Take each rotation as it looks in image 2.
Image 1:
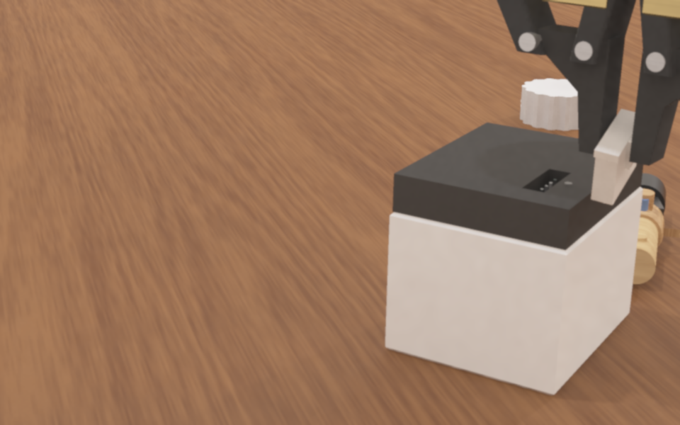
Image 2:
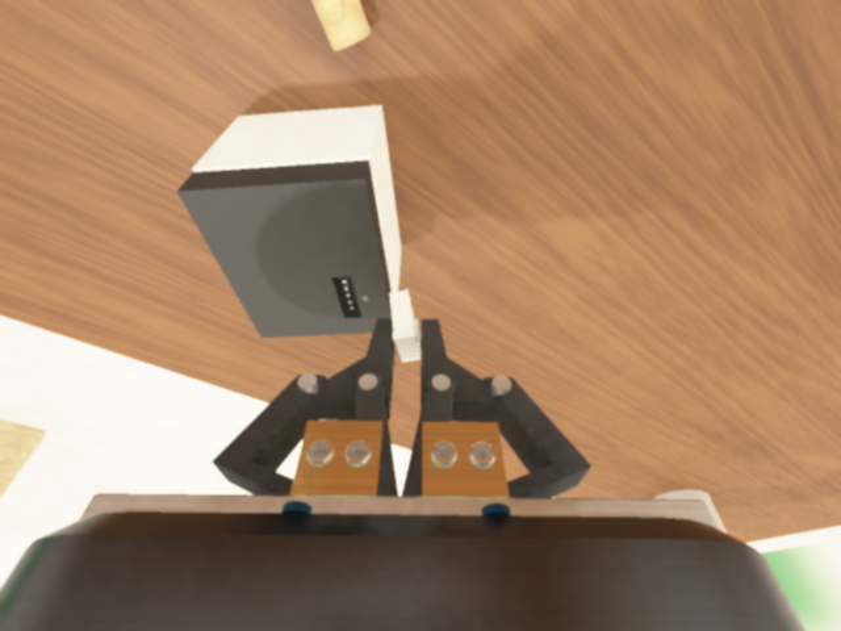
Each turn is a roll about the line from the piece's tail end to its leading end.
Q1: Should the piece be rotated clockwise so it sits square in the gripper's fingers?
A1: Yes
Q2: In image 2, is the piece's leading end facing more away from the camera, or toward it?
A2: Away
